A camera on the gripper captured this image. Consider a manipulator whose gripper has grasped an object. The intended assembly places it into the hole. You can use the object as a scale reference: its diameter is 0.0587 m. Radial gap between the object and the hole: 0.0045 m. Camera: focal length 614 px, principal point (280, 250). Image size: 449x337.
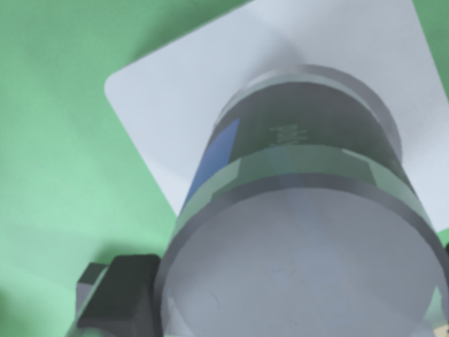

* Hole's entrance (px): (304, 165)
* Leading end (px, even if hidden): (297, 164)
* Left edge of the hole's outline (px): (207, 171)
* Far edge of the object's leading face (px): (301, 239)
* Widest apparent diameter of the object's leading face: 167 px
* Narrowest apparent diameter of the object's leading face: 159 px
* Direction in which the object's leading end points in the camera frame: [0.01, -0.45, 0.90]
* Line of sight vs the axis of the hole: 18°
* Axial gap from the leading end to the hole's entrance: 11.7 mm
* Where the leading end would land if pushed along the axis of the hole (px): (296, 153)
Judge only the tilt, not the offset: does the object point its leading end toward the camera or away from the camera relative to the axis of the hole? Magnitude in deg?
1° toward
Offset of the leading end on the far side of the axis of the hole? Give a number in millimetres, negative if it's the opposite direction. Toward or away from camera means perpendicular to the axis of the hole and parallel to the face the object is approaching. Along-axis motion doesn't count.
-4.3
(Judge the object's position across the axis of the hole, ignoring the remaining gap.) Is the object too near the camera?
Yes
